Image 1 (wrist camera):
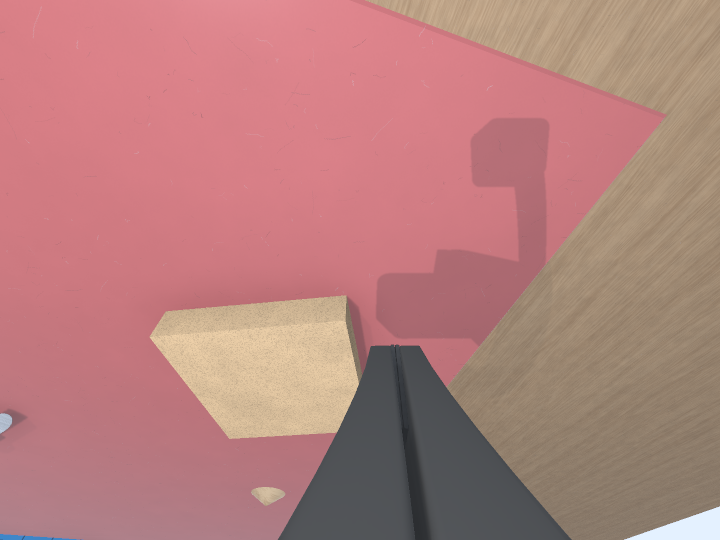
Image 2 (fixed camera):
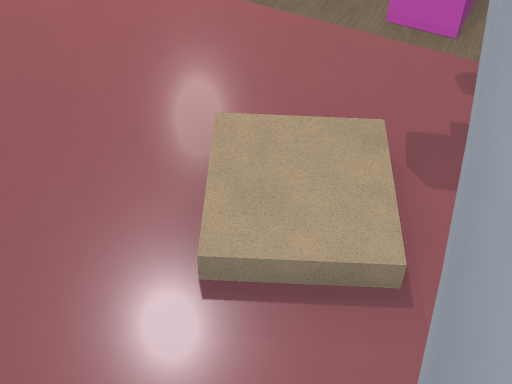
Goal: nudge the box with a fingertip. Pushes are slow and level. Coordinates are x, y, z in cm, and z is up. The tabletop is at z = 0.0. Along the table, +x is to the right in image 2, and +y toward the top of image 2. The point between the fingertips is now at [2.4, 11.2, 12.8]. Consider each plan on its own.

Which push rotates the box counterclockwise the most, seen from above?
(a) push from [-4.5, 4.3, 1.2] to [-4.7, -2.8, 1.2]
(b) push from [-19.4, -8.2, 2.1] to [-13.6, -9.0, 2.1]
(b)

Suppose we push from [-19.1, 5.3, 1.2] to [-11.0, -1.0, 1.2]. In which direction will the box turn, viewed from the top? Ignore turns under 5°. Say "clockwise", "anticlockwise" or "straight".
clockwise

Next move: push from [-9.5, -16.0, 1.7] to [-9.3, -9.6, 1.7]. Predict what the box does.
It slides along with almost no turn.

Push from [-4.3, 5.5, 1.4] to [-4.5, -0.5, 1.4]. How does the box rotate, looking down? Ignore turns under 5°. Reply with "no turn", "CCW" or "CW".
CW

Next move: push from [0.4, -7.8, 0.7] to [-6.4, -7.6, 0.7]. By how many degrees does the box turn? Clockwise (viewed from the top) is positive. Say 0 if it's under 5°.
11

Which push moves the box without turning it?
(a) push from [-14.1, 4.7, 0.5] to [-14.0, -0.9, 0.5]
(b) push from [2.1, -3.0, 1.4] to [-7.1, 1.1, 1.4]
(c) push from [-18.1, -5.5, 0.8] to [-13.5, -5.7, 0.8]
(c)

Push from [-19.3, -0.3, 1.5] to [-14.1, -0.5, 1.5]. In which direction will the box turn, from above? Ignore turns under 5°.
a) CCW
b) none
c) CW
c
